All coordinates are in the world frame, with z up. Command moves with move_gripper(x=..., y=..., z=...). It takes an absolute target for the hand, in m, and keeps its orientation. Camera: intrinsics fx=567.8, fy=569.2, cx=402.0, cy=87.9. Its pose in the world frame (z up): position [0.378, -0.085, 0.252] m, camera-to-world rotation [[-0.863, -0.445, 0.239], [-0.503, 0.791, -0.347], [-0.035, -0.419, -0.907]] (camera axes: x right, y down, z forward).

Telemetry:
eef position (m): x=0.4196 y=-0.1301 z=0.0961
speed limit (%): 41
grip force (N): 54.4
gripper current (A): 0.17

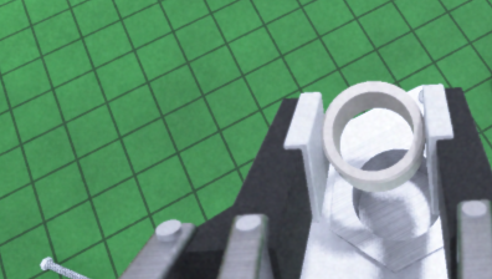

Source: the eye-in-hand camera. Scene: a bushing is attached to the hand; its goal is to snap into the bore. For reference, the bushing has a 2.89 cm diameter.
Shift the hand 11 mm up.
move_gripper(x=0.4196, y=-0.1301, z=0.1071)
